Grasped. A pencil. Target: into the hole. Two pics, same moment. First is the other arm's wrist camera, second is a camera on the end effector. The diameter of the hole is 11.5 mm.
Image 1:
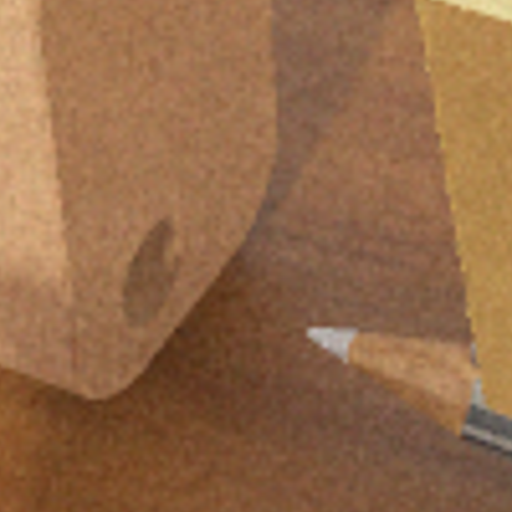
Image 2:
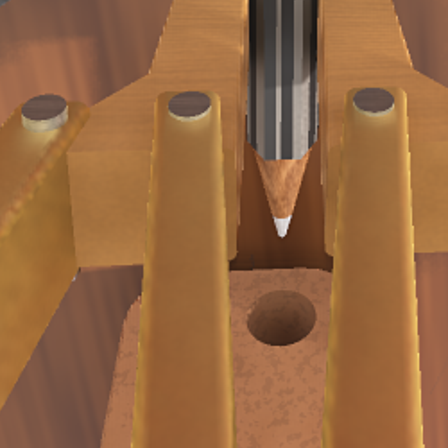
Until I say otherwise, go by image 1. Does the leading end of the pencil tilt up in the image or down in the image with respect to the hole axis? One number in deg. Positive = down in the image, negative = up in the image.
0
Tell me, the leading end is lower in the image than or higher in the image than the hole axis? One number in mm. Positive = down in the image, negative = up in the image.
0
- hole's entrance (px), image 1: (153, 273)
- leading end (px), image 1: (310, 331)
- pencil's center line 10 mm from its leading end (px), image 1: (403, 366)
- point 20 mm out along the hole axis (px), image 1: (332, 339)
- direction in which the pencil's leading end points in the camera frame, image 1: [-0.87, -0.33, 0.36]
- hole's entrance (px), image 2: (281, 317)
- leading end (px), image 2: (282, 234)
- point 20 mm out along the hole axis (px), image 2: (282, 222)
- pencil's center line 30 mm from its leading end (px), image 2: (283, 77)
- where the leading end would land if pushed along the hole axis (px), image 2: (281, 316)
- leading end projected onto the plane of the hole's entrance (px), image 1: (153, 274)
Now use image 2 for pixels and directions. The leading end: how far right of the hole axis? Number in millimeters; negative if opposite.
0
